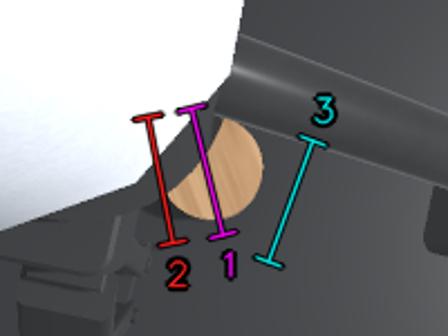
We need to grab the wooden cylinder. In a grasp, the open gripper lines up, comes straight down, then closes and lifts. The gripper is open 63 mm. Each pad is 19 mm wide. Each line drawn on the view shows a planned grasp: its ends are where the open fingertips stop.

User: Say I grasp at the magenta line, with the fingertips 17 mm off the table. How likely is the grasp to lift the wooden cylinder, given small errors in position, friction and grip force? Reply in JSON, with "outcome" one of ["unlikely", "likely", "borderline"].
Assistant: {"outcome": "likely"}
